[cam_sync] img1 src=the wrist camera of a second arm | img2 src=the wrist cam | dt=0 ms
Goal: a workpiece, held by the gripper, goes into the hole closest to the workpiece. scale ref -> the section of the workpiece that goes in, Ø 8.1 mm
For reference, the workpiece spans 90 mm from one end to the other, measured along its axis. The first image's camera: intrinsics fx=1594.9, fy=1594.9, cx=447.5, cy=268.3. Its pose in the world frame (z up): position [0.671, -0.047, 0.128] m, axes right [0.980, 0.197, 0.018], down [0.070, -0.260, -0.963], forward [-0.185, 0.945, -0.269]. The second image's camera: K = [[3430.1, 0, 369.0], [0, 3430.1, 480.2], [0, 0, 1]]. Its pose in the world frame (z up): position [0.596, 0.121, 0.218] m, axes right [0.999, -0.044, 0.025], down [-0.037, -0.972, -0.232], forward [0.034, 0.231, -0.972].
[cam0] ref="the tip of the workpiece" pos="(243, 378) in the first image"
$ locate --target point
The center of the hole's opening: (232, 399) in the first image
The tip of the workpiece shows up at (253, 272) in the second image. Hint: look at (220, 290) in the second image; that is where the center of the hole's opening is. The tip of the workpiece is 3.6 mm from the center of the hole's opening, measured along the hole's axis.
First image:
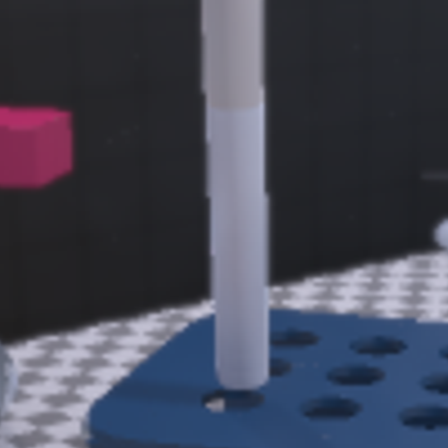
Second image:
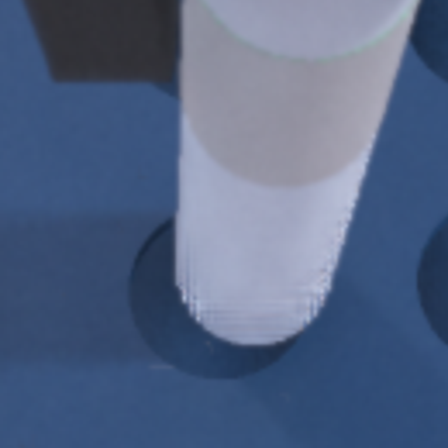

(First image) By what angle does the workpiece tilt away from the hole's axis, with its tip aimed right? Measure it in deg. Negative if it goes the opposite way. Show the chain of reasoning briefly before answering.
Tip at (243, 378)
50 mm back along its center line: (233, 62)
If it were straight, that would be at (237, 52)
The difference has a component of 4.4 px left
At about 7.07 px/mm, that's 4.4 / 7.07 = 0.6 mm
Its upper end leans asin(0.6 / 50) = 1° that way, so its tip points right
Answer: 1

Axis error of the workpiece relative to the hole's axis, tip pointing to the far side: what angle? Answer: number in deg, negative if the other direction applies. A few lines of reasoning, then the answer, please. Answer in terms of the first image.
If it were straight, the workpiece would be seen about 70° from end-on
It's seen about 63° from end-on
Its upper end leans 70 - 63 = 7° to the near side, so its tip points to the far side
Answer: 7

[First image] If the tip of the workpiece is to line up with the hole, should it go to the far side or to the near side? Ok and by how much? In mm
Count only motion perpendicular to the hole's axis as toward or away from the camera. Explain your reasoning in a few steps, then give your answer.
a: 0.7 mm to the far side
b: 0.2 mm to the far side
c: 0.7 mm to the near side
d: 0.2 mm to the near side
The first image: tip at (243, 378), hole at (232, 399)
The second image: tip at (253, 272), hole at (220, 290)
Let g be the gap along the axis, d the offset away from the first image's camera, and s the offset to the right in the first image
s ≈ 1.7 mm
In the first image it looks 3.1 mm out along the axis: 0.94 g + 0.35 d = 3.1
In the second image it looks 0.9 mm out along the axis: 0.29 g + 0.91 d + 0.29 s = 0.9
Solving: g = 3.6 mm, d = -0.7 mm
Answer: a

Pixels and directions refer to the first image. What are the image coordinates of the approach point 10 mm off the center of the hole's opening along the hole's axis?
(231, 337)

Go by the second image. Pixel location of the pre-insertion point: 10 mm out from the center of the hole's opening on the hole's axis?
(217, 234)

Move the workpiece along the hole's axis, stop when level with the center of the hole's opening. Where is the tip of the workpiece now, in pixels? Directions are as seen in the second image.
(253, 291)

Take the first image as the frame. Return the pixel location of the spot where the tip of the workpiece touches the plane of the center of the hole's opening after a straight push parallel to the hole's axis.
(243, 400)

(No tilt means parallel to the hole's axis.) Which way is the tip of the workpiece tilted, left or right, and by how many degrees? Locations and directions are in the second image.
Left, 2 degrees
